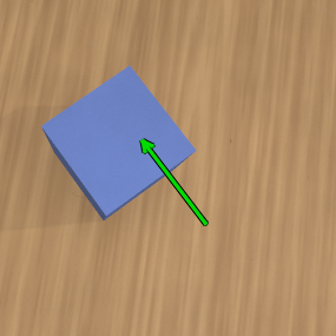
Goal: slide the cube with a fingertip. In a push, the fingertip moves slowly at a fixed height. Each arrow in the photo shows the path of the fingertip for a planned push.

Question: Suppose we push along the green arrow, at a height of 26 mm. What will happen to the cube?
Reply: It slides, and turns counterclockwise by about 30° (seen from above).
